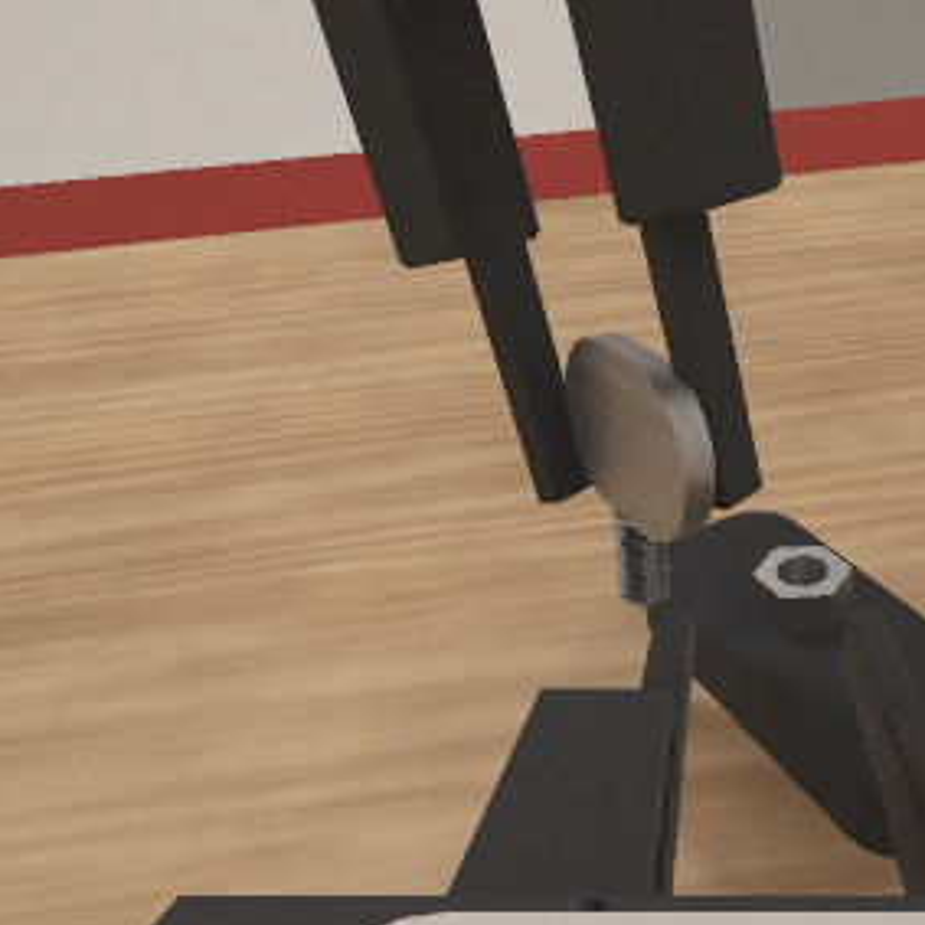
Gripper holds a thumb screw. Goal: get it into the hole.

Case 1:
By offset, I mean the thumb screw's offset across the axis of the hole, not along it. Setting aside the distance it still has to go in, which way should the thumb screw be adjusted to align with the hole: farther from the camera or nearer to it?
Farther
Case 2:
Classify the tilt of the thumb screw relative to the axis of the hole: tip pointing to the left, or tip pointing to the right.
left
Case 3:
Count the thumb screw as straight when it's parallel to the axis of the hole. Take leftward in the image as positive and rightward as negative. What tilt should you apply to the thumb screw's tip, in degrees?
-3°
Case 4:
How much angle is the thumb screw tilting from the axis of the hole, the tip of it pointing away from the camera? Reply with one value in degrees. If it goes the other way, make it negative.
-4
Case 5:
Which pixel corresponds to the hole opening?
(802, 570)
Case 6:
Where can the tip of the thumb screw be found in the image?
(644, 594)
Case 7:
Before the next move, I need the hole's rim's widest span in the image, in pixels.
53
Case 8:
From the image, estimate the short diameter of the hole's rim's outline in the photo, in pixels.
31
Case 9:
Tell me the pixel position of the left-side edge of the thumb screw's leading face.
(620, 595)
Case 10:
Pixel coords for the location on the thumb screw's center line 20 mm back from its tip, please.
(639, 502)
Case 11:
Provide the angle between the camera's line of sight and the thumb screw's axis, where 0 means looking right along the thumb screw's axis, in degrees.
58
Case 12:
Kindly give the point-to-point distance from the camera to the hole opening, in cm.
20.1 cm
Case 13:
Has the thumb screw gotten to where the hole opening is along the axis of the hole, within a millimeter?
yes
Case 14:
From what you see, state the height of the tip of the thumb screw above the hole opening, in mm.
0.5
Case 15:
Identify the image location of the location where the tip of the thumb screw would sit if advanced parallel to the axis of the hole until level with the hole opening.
(644, 596)
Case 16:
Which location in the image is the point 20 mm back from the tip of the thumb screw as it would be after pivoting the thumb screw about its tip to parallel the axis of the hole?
(633, 507)
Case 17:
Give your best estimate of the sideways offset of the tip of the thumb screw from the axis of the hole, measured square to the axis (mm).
32.0
